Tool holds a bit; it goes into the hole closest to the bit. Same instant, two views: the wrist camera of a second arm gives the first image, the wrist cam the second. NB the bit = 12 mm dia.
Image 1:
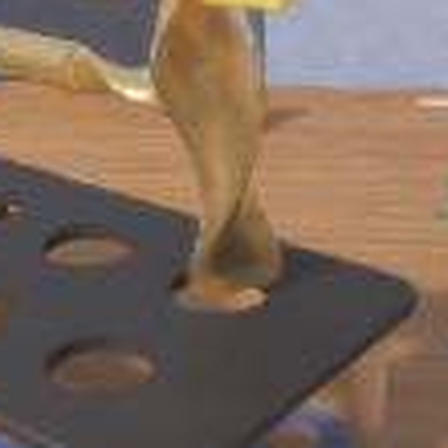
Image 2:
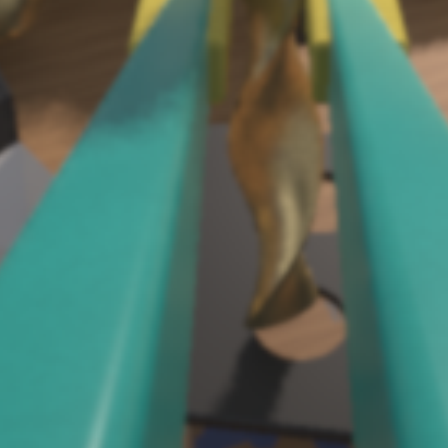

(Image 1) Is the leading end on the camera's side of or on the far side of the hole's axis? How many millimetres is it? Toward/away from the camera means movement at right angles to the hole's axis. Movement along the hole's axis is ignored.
1.3 mm to the camera's side

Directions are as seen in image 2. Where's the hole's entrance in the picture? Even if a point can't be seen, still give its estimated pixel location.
(300, 320)

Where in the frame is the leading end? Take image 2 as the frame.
(281, 309)

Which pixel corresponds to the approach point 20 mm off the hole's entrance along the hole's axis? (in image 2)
(302, 213)

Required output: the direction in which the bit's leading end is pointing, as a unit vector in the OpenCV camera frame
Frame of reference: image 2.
[0.03, 0.93, 0.37]

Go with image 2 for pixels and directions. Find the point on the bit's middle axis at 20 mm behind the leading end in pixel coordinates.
(276, 174)

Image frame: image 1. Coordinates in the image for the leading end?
(236, 277)

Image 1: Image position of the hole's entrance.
(218, 288)

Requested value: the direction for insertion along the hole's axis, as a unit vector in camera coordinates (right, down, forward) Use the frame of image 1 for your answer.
[0.02, 0.94, 0.35]

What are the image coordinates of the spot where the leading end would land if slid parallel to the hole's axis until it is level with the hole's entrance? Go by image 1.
(236, 292)

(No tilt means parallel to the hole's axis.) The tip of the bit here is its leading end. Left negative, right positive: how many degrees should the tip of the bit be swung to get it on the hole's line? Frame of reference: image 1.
-6°

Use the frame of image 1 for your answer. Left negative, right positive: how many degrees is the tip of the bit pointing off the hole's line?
6°

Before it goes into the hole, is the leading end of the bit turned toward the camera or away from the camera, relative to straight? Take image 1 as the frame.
away

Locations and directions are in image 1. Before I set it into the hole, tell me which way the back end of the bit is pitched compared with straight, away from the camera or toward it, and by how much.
Toward the camera by 14°

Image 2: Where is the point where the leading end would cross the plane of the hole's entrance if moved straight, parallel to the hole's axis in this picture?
(281, 319)

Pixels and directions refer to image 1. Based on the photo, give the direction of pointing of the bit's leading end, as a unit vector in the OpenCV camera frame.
[0.13, 0.82, 0.56]

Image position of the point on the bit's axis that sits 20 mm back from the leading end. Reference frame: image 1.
(216, 143)

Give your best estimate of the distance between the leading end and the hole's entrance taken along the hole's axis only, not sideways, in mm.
2.1
